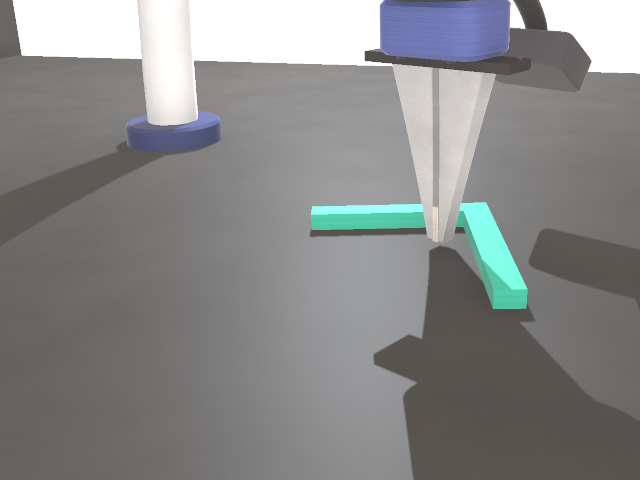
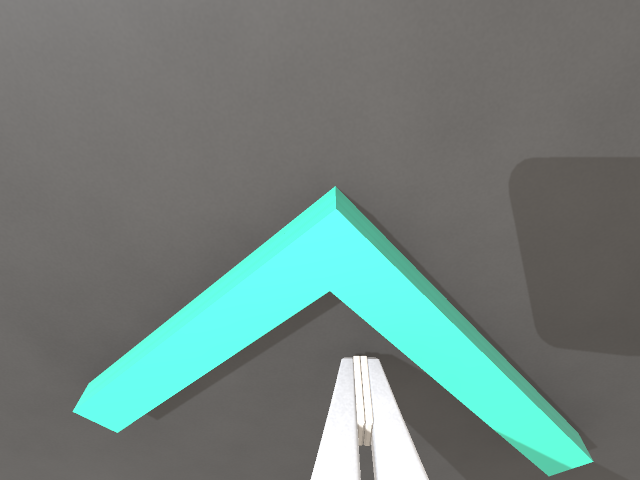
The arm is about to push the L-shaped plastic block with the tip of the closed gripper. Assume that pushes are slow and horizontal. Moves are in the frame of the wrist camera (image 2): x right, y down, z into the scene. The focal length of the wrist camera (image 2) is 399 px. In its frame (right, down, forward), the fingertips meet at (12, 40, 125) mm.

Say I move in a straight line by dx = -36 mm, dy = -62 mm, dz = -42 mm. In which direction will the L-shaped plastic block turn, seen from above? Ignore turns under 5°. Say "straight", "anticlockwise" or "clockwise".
straight

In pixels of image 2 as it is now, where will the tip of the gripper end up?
(207, 132)

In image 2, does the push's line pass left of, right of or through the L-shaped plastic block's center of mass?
Through it
